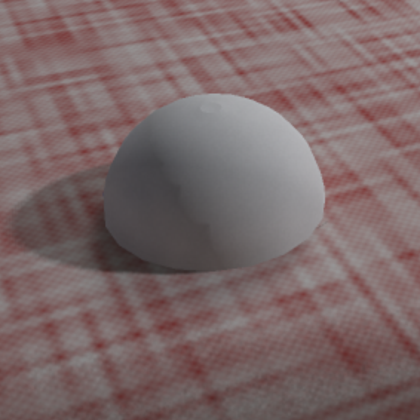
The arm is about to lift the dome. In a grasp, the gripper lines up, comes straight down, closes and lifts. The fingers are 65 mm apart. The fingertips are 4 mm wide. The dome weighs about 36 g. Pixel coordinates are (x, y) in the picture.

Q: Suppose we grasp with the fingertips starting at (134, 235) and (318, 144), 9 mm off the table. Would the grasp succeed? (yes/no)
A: yes
